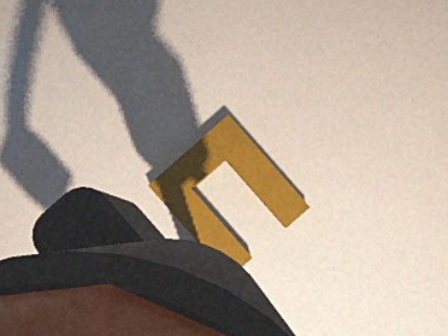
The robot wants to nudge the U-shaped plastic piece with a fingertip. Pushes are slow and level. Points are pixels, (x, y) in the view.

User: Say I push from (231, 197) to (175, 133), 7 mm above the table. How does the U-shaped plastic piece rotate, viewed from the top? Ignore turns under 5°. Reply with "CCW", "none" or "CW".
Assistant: none
